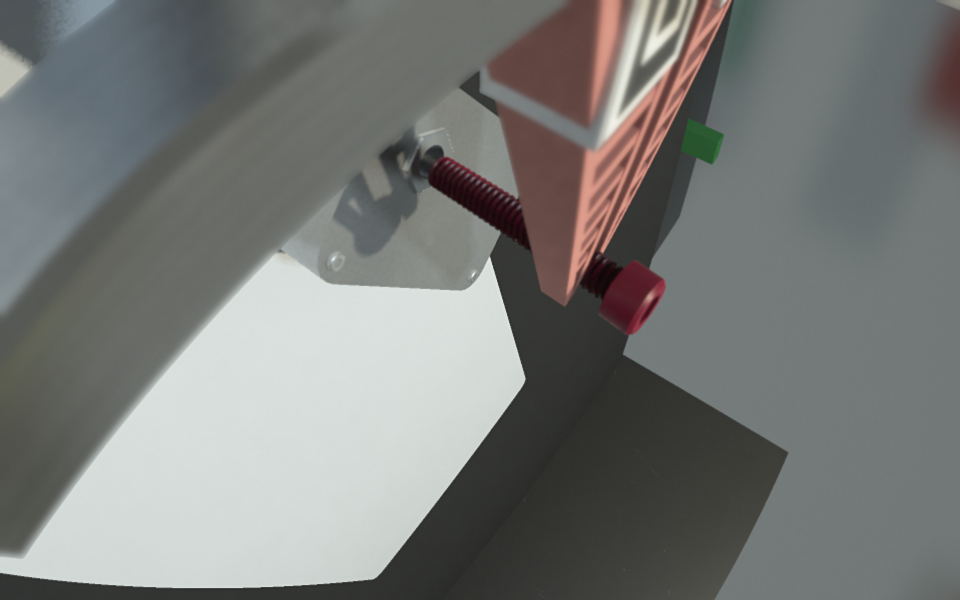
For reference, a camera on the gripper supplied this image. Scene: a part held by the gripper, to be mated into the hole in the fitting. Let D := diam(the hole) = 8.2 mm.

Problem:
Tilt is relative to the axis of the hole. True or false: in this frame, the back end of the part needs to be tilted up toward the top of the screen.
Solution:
True
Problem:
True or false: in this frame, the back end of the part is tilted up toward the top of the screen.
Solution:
False
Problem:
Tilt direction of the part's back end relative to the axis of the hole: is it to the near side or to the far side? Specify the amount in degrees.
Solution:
Near side, 2 degrees
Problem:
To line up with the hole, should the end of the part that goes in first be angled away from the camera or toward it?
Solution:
toward
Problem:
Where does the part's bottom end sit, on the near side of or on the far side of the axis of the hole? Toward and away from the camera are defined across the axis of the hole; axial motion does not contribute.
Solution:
Far side
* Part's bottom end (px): x=439, y=171
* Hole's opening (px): x=431, y=162
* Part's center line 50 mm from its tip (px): x=627, y=294
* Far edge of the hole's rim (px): x=441, y=166
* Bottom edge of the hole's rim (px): x=424, y=178
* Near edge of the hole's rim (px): x=422, y=157
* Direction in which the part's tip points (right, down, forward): [-0.73, -0.56, 0.41]
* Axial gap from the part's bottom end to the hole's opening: 2 mm
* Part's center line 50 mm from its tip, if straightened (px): x=642, y=272
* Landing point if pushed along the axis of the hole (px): x=433, y=168
